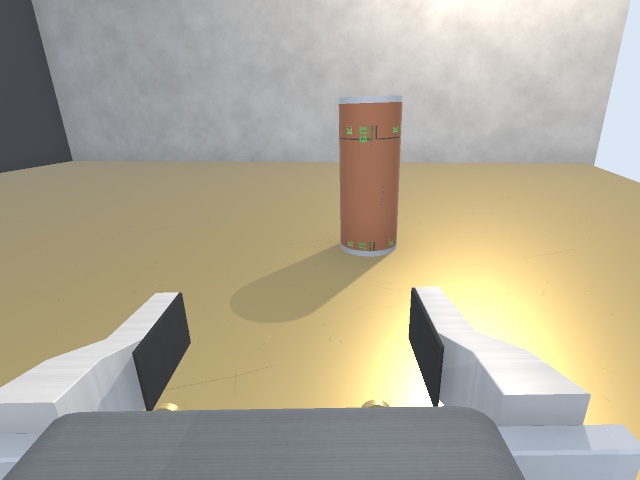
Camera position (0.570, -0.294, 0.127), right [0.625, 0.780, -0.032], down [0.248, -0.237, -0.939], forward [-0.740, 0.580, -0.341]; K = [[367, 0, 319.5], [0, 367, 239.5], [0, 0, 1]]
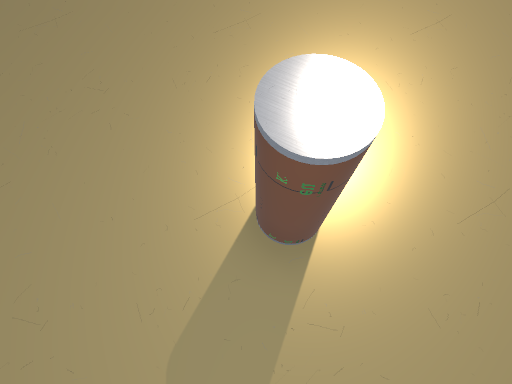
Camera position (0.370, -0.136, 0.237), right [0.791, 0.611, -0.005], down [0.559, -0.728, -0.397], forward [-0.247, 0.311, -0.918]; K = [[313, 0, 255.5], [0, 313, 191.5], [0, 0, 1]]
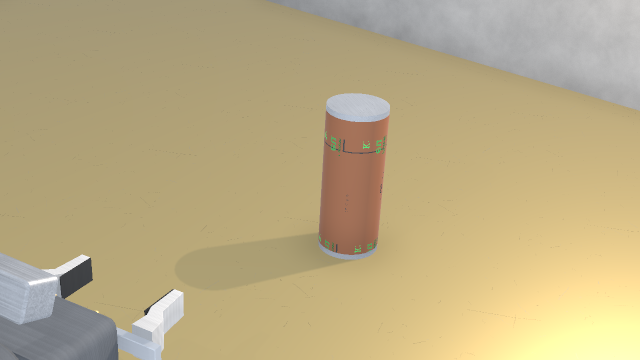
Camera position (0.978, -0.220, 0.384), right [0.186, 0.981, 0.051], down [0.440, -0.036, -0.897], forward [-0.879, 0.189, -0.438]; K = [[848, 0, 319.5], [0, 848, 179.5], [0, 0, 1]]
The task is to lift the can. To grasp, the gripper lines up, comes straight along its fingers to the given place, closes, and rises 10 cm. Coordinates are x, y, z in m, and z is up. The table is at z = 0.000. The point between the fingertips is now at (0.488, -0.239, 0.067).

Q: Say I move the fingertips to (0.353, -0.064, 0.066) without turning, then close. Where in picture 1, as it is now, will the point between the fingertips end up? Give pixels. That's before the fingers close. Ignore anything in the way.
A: (372, 180)

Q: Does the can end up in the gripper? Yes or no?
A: No

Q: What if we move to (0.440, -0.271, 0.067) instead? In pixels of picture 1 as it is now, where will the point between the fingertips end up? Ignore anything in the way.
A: (148, 293)

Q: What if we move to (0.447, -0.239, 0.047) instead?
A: (242, 319)
